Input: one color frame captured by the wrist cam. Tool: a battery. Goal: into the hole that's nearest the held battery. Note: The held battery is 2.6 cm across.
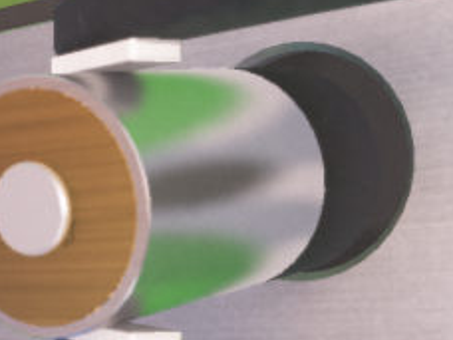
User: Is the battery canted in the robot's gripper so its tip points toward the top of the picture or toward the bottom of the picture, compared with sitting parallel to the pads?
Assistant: up
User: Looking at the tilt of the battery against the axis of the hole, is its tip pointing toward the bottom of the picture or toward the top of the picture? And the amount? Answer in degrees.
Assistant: 5.3° up
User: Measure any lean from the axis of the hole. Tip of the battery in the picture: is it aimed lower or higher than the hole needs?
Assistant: higher
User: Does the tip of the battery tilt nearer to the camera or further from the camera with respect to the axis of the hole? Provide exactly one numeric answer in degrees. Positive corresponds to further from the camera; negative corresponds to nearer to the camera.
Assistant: -1.1
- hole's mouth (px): (294, 161)
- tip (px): (281, 169)
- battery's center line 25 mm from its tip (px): (173, 186)
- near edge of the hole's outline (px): (405, 165)
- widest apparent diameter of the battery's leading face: 206 px
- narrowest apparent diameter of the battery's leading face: 189 px
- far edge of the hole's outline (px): (195, 157)
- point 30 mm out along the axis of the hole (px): (171, 155)
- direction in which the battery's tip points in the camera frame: [0.69, -0.09, 0.72]
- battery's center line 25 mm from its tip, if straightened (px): (178, 165)
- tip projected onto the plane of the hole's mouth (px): (291, 169)
